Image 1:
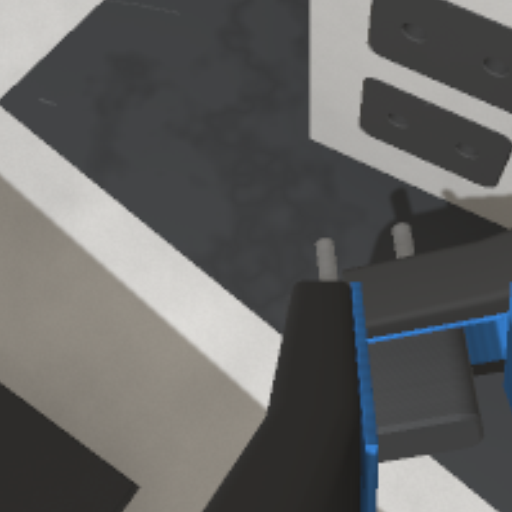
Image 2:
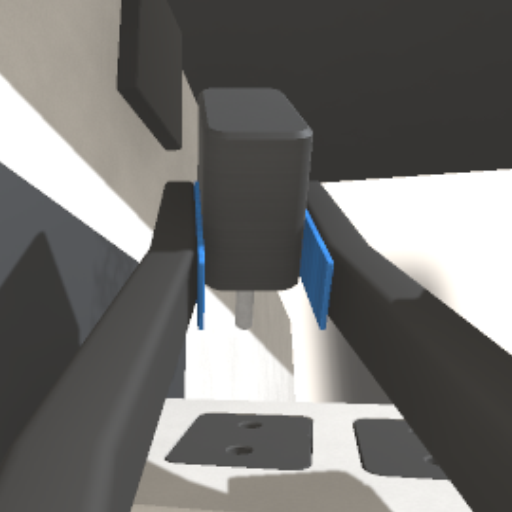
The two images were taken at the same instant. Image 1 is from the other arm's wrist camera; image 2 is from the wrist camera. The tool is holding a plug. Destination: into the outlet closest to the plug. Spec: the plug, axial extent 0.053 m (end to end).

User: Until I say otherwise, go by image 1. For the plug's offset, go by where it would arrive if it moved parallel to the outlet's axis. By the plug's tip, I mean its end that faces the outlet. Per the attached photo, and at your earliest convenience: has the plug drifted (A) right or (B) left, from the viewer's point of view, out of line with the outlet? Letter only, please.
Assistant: B
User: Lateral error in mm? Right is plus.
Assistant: -4.4 mm
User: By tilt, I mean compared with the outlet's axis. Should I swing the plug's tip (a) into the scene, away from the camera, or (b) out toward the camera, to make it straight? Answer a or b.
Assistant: b
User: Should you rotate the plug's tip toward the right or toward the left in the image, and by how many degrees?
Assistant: Toward the right, 30°
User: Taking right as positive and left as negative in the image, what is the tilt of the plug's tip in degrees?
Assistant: -30°
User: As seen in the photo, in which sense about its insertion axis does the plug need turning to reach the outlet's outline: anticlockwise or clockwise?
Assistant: clockwise
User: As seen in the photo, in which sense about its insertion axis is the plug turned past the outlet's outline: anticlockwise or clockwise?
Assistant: anticlockwise
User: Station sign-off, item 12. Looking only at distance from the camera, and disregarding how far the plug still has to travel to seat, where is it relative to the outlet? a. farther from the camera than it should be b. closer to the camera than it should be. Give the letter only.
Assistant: a
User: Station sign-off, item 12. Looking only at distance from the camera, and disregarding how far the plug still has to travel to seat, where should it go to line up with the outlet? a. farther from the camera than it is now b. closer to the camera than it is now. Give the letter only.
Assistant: b
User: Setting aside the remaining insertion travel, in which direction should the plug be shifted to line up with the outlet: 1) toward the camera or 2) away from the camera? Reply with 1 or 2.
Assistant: 1
